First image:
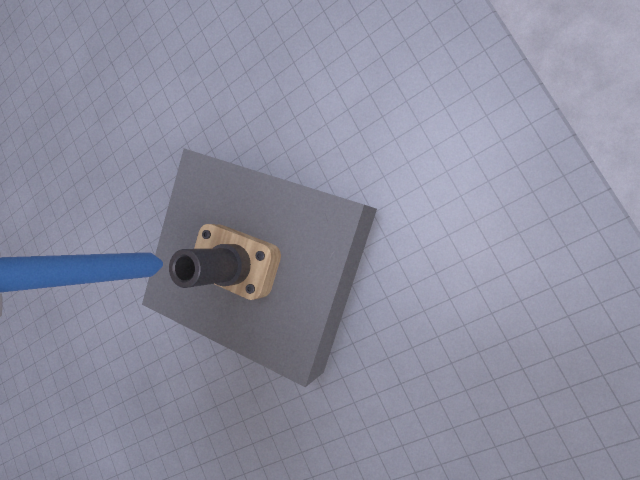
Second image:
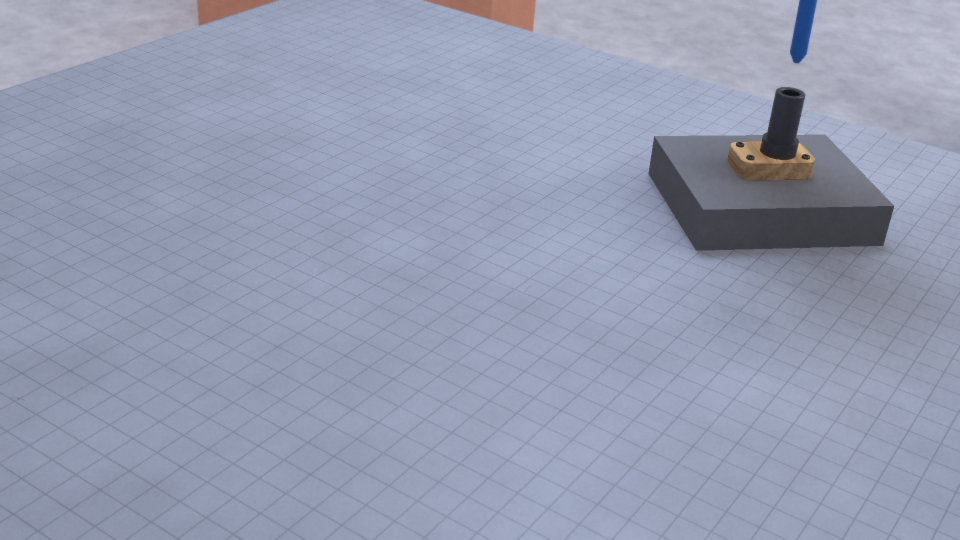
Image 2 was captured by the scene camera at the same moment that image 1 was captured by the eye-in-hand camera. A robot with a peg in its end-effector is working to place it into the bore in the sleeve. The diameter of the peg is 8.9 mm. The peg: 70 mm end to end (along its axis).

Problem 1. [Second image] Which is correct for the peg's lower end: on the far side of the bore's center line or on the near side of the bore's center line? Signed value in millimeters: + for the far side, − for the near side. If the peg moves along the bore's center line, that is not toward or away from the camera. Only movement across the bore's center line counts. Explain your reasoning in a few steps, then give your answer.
The second image: tip at (796, 62), bore at (790, 92)
The first image: tip at (159, 263), bore at (183, 268)
Let g be the gap along the axis, d the offset away from the second image's camera, and s the offset to the right in the second image
s ≈ -0.3 mm
In the second image it looks 16.0 mm out along the axis: 0.94 g + 0.35 d = 16.0
In the first image it looks 8.3 mm out along the axis: 0.64 g - 0.59 d - 0.49 s = 8.3
Solving: g = 15.8 mm, d = 3.3 mm
So: +3.3
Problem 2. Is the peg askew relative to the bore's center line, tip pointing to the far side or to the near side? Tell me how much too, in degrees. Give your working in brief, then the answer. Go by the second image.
If it were straight, the peg would be seen about 71° from end-on
It's seen about 70° from end-on
Its rear end leans 71 - 70 = 1° to the near side, so its tip points to the far side
So: Far side, 1°
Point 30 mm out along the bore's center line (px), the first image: (124, 273)
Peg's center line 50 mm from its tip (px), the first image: (14, 273)
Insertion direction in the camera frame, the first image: [0.37, 0.01, 0.93]
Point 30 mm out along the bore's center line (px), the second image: (802, 39)
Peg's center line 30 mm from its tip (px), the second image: (806, 8)
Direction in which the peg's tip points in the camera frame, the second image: [-0.04, 0.84, 0.53]
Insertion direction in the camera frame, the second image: [-0.06, 0.85, 0.52]
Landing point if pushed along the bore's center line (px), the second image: (790, 89)
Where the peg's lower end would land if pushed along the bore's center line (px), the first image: (188, 262)
